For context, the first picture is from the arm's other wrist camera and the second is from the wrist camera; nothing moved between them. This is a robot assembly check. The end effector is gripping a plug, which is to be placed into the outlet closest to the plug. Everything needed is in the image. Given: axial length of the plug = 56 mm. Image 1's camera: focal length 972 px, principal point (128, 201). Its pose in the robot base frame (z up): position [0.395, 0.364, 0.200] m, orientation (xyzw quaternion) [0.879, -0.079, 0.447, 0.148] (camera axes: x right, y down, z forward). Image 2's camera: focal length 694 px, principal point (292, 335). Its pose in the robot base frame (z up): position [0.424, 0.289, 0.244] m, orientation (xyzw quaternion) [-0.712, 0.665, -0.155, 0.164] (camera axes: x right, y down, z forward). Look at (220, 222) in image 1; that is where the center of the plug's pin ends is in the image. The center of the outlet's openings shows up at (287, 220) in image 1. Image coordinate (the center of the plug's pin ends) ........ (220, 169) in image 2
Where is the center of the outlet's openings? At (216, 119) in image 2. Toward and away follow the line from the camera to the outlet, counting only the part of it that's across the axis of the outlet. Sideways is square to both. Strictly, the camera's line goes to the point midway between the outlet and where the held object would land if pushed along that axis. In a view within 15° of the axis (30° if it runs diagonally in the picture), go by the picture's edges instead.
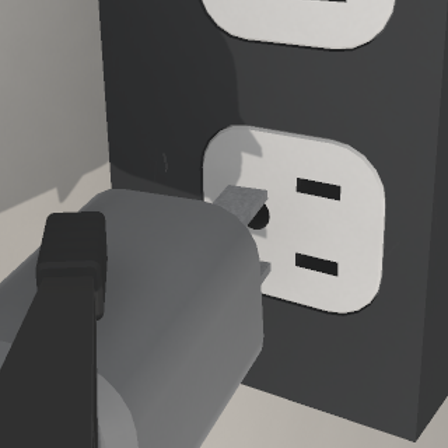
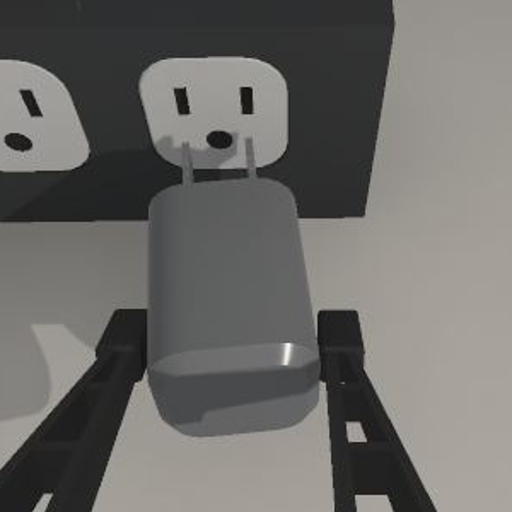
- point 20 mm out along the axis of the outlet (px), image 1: (220, 272)
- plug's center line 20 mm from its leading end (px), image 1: (164, 289)
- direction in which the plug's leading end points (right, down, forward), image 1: [0.47, -0.46, 0.76]
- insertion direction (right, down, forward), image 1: [0.59, -0.35, 0.73]
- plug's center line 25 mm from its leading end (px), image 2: (227, 260)
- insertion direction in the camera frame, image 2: [-0.02, -0.90, 0.44]
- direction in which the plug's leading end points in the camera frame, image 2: [-0.11, -0.83, 0.55]
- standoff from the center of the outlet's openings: 5 mm
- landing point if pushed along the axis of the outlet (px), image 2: (221, 149)
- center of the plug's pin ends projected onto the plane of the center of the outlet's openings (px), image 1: (237, 209)

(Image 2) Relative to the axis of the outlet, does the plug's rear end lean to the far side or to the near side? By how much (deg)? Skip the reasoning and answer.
8.2 degrees to the near side

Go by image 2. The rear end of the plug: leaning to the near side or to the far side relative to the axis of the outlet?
near side

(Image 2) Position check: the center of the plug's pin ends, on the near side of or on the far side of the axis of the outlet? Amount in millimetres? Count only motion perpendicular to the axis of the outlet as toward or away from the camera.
9 mm to the far side

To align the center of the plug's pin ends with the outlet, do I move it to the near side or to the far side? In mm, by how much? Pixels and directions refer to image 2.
9 mm to the near side
